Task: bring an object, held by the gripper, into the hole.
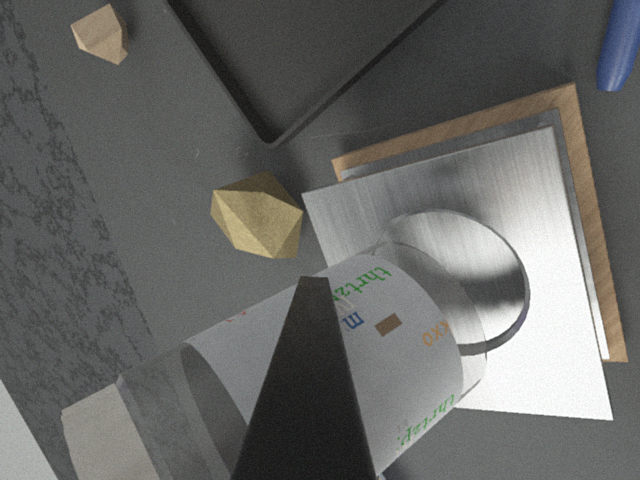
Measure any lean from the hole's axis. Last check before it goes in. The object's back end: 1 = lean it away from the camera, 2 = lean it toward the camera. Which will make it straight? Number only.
2

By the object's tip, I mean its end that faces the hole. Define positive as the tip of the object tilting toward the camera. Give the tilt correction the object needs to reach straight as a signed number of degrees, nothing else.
-13

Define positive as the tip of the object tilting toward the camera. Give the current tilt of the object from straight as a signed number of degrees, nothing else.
13

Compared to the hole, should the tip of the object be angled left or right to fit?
Left.

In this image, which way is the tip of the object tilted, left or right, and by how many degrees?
Right, 19 degrees

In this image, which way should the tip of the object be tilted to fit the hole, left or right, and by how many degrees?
Left, 19 degrees

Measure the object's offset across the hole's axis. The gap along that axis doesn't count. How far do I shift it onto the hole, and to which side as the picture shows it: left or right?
2 mm to the right

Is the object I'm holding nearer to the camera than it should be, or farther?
It's farther than it should be.

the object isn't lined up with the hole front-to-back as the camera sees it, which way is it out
back, away from the camera

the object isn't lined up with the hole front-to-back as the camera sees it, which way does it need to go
forward, toward the camera
